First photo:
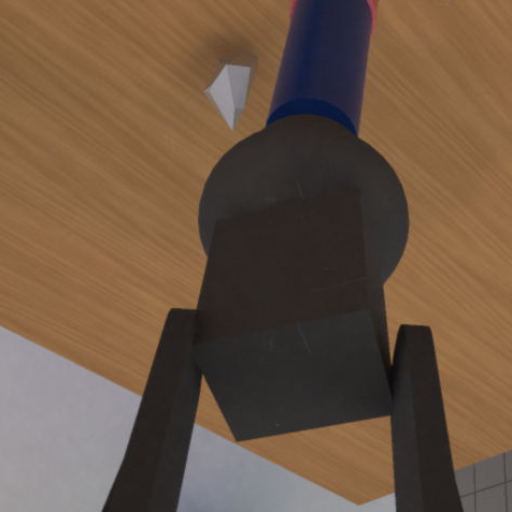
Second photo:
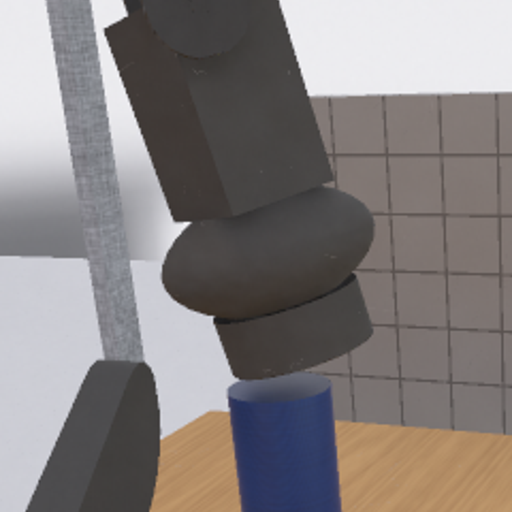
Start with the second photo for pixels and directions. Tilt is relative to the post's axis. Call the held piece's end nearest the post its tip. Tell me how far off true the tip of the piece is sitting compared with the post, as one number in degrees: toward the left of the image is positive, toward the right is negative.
-13°

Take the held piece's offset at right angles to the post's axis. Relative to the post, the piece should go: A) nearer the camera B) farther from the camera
A

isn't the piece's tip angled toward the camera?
yes

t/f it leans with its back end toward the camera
false

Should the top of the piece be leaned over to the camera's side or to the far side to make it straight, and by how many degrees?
To the camera's side, 3 degrees.

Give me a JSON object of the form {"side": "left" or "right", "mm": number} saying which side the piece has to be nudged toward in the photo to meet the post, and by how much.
{"side": "left", "mm": 7}
